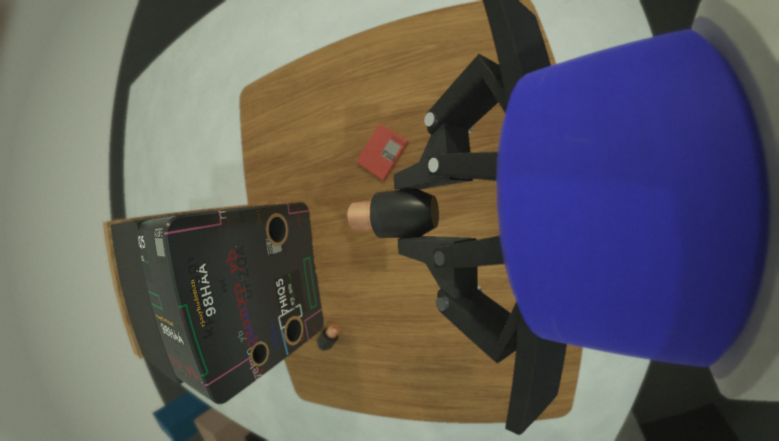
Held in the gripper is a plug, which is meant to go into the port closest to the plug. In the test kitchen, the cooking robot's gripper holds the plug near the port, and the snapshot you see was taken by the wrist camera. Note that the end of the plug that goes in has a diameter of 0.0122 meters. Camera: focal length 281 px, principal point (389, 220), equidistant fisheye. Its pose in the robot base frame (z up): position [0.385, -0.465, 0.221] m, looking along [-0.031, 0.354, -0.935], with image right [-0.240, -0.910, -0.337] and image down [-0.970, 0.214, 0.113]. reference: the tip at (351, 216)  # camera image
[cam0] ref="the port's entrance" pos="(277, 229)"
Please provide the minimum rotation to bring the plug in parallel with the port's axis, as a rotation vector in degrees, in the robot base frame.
[4, -1, -1]

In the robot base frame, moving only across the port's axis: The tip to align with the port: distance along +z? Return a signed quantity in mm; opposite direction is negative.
5

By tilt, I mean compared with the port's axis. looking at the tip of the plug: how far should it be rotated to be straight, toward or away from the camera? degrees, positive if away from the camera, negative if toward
-4°

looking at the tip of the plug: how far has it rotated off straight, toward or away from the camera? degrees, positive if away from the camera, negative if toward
+4°

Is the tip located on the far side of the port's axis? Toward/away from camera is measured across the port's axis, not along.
Yes

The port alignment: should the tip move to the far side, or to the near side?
Near side

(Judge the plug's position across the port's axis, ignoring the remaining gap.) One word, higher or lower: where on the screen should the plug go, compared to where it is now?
lower

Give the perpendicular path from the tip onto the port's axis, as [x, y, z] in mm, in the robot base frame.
[-3.6, 0.6, 5.2]

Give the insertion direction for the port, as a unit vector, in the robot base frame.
[0.17, 0.99, 0.00]

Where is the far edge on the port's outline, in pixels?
(285, 229)

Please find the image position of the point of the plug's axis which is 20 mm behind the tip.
(393, 214)

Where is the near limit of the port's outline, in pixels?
(268, 230)

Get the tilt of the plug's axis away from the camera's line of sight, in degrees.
58 degrees

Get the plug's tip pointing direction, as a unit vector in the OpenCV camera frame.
[-0.91, 0.05, 0.41]

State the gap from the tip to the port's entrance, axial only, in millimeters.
40 mm

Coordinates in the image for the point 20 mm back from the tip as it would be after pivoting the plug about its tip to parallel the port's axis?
(395, 214)

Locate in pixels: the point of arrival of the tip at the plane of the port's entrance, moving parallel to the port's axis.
(283, 221)

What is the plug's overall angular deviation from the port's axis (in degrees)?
4 degrees
